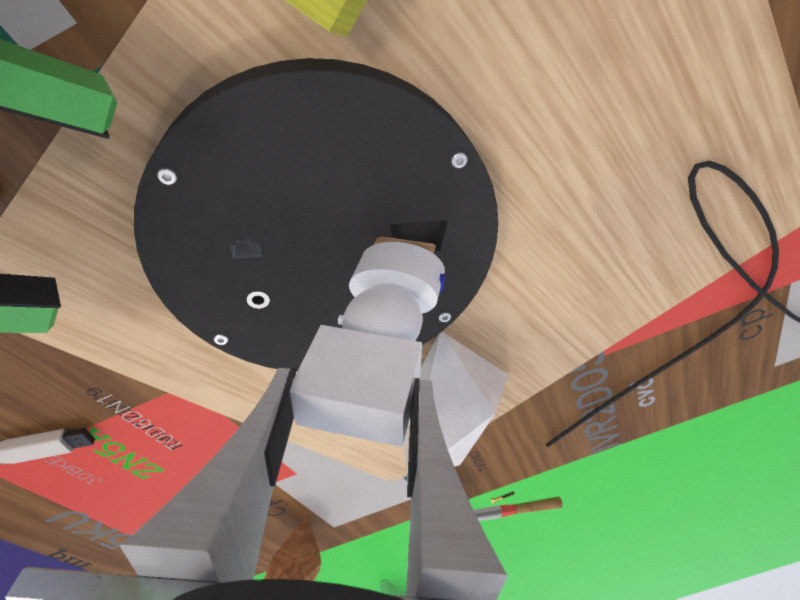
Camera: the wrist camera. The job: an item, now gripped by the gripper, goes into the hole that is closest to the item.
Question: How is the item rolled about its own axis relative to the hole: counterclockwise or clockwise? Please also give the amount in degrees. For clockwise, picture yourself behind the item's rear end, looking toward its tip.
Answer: 0°
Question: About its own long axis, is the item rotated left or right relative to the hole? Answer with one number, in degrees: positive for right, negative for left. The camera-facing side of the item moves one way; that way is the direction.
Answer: 0
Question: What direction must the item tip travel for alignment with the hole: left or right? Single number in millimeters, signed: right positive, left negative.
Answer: 6.9
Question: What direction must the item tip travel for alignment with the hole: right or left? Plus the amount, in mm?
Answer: Right, 6.9 mm
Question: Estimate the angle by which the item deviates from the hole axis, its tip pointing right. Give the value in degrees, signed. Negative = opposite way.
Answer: 21
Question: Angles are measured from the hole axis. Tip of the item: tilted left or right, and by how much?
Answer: Right by 21°
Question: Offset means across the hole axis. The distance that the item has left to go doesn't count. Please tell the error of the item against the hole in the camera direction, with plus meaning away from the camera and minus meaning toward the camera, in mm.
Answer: -2.0 mm
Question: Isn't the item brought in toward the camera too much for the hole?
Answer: Yes
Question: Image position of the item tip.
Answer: [407, 253]
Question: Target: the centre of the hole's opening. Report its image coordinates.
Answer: [418, 237]
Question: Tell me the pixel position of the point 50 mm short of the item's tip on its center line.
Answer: [377, 335]
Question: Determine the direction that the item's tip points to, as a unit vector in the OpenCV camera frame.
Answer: [0.21, -0.64, 0.74]
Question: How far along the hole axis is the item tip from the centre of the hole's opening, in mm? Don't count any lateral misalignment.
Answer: 11.2 mm
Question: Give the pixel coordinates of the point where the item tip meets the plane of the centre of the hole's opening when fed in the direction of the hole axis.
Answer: [403, 238]
